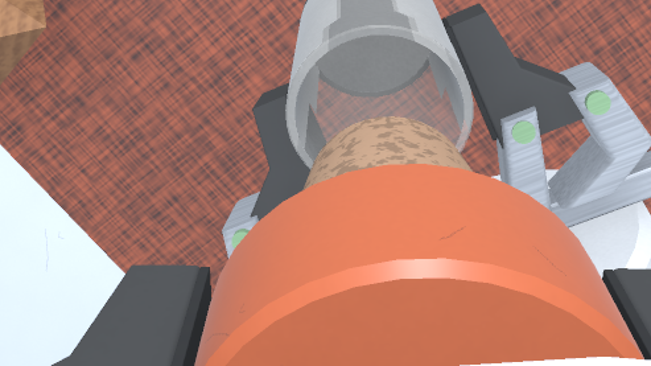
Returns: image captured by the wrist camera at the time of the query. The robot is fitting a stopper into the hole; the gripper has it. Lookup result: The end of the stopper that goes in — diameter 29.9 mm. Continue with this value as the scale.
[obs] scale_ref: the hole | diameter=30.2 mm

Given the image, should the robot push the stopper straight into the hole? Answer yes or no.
Yes. It's lined up and straight, so push it straight in.
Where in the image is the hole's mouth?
(379, 115)
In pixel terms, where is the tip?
(388, 190)
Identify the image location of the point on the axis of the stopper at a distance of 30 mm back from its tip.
(406, 338)
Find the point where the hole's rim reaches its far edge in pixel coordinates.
(388, 189)
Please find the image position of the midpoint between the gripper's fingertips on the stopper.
(404, 316)
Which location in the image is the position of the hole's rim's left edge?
(295, 124)
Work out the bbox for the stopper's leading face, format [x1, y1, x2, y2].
[308, 116, 469, 259]
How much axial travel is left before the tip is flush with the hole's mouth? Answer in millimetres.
26 mm
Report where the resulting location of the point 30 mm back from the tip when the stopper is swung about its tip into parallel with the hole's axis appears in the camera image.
(406, 338)
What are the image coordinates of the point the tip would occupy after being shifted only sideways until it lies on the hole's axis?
(388, 191)
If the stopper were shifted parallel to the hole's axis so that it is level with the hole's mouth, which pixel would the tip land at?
(379, 114)
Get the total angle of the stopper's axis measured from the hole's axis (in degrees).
0°
